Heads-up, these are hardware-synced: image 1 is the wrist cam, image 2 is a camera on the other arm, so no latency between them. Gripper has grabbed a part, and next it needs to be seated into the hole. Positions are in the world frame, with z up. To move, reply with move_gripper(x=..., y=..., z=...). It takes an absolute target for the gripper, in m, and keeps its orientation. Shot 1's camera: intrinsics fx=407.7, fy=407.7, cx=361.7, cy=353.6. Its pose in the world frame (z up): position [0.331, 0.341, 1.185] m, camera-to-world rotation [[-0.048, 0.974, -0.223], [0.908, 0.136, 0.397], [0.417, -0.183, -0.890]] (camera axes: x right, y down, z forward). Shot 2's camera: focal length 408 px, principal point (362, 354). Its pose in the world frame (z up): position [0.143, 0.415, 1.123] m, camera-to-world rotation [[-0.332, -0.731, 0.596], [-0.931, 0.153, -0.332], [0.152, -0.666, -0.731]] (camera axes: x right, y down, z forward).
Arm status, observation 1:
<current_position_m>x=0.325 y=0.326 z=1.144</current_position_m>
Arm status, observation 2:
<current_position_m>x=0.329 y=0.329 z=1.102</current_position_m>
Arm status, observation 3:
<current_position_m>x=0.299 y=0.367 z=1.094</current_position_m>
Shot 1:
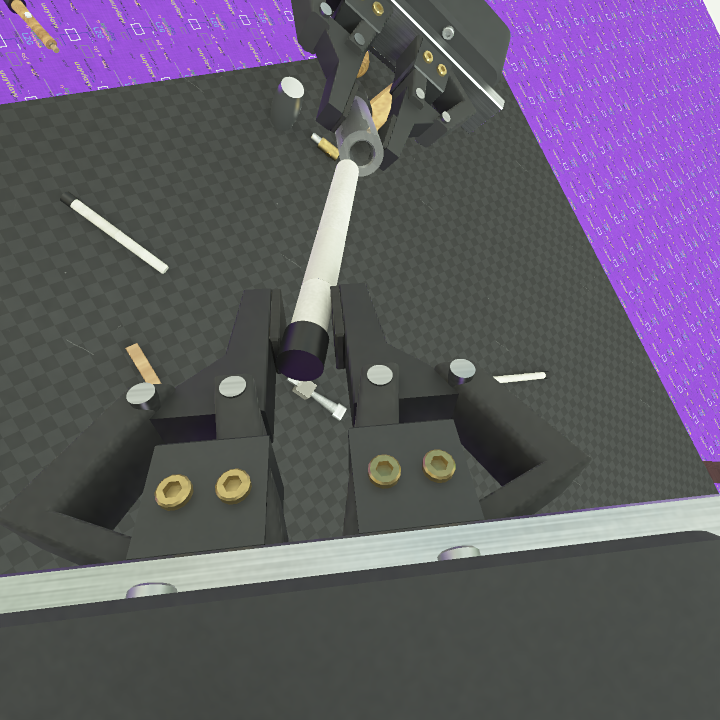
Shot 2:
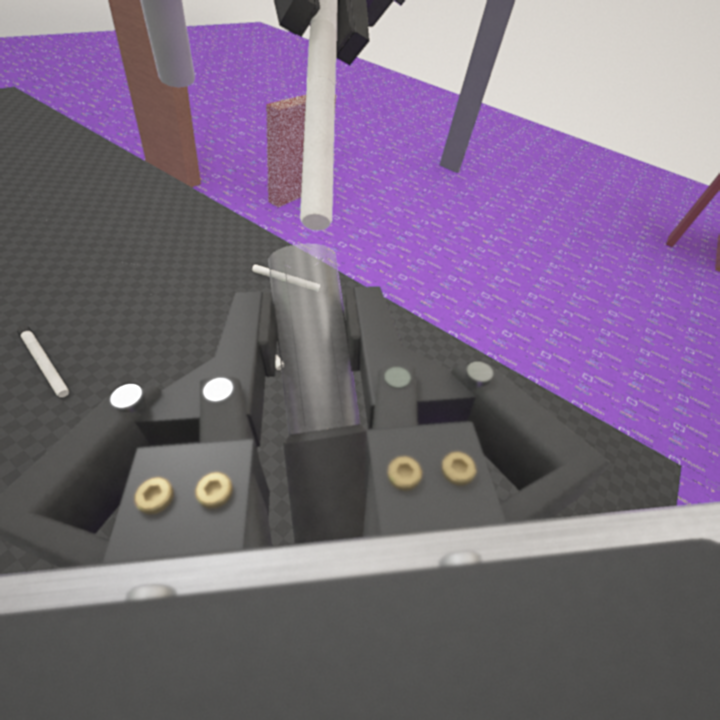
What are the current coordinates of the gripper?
x=0.299 y=0.367 z=1.094
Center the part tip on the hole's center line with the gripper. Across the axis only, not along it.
move_gripper(x=0.298, y=0.373, z=1.097)
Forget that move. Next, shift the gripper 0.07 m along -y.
move_gripper(x=0.299, y=0.297, z=1.094)
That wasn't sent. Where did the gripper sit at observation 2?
x=0.329 y=0.329 z=1.102
